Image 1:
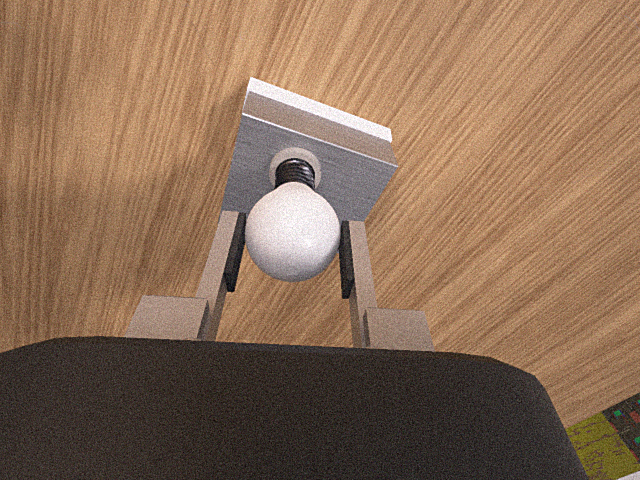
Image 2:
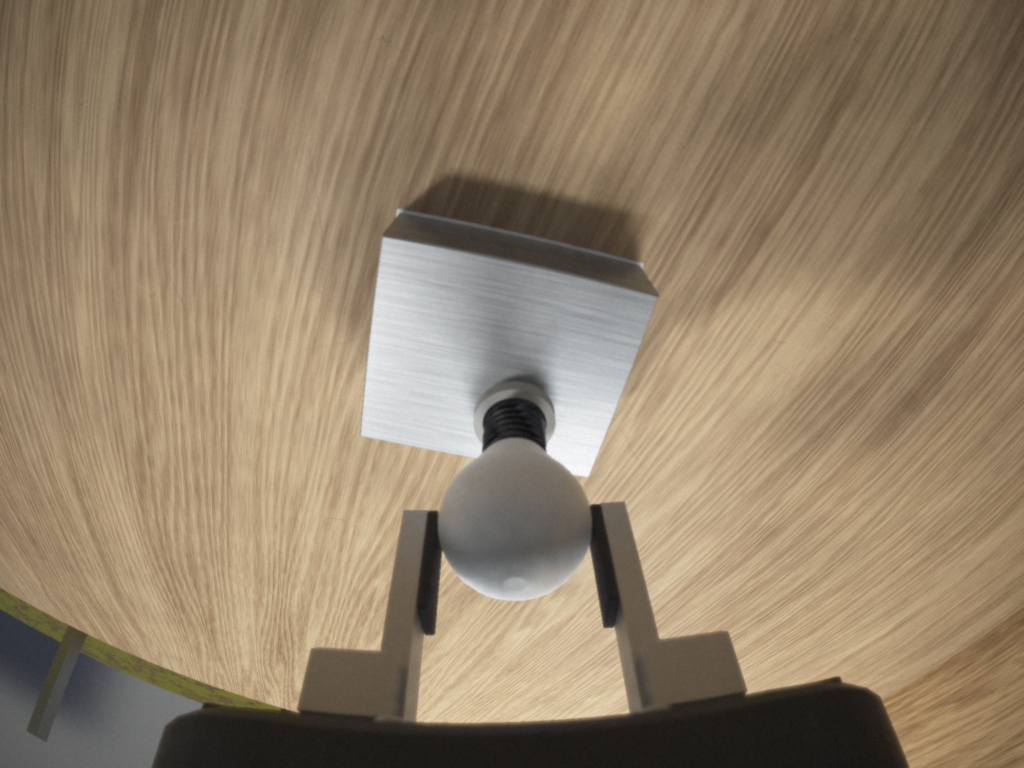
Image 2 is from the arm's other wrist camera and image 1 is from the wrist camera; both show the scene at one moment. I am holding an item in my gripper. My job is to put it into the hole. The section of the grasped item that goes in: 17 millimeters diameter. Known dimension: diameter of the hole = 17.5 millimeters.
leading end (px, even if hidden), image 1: x=295, y=175
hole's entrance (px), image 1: x=295, y=175
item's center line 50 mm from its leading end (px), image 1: x=292, y=261
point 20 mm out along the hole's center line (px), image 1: x=293, y=204
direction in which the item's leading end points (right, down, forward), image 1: [-0.03, -0.70, 0.71]
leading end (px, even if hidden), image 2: x=514, y=425
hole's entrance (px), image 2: x=514, y=424
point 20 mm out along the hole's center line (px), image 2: x=515, y=472
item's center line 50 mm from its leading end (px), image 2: x=515, y=569
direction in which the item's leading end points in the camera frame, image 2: [0.00, -0.52, 0.85]
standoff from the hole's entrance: 0 mm
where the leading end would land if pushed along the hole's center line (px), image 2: x=514, y=424
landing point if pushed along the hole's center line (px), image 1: x=295, y=175
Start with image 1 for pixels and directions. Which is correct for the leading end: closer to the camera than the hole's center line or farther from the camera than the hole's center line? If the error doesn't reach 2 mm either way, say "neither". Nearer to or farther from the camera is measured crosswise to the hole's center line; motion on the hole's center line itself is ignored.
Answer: neither
